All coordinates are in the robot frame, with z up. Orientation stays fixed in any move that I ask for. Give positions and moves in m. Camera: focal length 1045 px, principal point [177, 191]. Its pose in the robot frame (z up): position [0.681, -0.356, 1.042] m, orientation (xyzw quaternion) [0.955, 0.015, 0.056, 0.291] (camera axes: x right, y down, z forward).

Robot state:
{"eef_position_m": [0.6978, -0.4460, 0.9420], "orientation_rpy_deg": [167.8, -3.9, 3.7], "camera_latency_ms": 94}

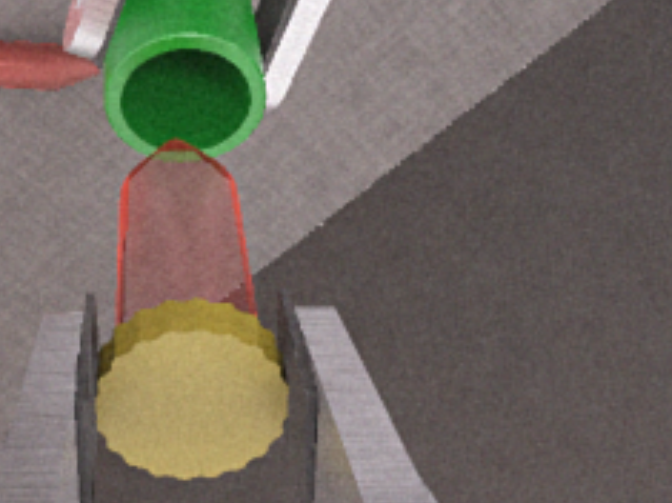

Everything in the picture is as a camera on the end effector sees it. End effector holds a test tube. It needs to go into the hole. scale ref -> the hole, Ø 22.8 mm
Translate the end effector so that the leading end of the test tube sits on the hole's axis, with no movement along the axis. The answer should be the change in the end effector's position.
[0.0016, 0.0057, 0.0010]

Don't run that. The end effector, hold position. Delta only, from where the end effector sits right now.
[0.0000, 0.0000, 0.0000]
